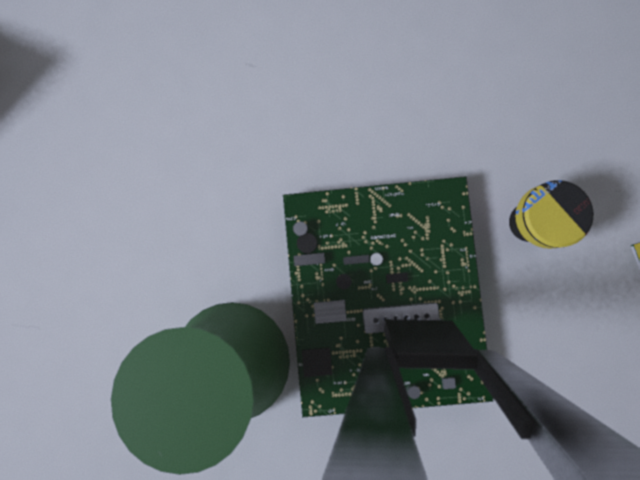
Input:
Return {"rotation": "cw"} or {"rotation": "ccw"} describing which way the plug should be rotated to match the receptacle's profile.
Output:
{"rotation": "ccw"}
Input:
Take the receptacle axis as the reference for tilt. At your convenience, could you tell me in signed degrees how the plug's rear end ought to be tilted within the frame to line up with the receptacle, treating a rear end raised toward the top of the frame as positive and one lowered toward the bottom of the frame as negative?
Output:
+14.9°
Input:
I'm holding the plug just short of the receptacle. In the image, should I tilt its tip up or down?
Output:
Down
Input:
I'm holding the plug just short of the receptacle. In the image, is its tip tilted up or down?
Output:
Up
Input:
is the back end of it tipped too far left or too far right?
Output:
right
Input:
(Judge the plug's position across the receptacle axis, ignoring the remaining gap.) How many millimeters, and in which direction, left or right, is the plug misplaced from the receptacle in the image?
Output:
4 mm, right
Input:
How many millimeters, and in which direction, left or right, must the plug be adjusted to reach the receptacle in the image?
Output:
4 mm, left
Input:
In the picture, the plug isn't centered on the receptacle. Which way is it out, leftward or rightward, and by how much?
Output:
Rightward, 4 mm
